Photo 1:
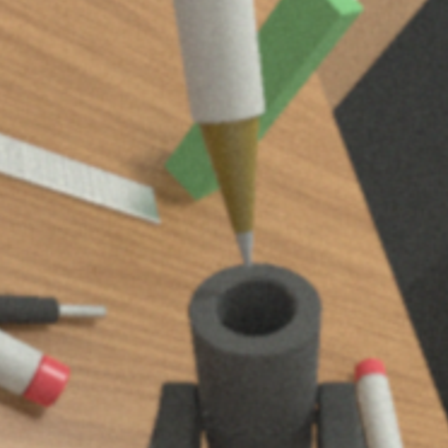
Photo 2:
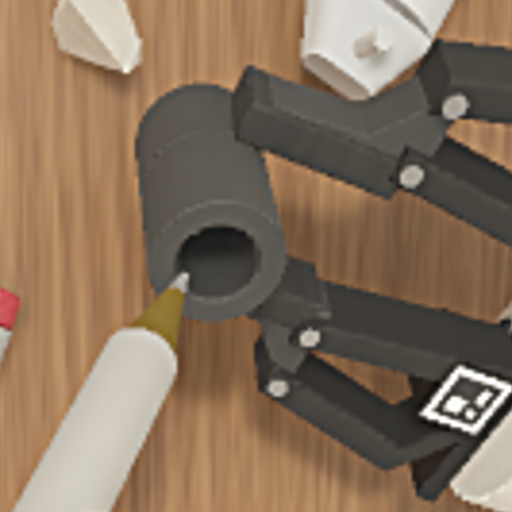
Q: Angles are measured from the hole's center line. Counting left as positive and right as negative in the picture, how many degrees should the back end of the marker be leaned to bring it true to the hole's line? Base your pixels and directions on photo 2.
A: -20°
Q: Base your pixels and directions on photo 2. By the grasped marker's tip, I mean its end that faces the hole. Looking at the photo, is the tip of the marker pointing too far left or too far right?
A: It's pointing too far right.
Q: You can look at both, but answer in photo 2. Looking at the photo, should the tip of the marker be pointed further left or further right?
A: It should be pointed further left.
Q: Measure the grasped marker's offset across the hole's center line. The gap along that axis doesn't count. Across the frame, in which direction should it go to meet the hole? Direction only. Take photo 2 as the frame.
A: right
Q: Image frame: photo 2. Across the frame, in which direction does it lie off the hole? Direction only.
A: left
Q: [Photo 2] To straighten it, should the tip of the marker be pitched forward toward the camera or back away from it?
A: The tip should be pitched forward toward the camera.
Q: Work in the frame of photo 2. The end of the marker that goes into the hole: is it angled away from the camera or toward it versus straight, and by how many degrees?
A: Away from the camera, 6°
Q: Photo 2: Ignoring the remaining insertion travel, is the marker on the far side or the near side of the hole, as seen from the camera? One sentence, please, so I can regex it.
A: It is on the near side.
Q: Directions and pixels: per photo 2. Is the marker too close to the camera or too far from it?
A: Too close
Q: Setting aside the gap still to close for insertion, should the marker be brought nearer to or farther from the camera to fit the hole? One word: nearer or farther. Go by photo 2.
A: farther
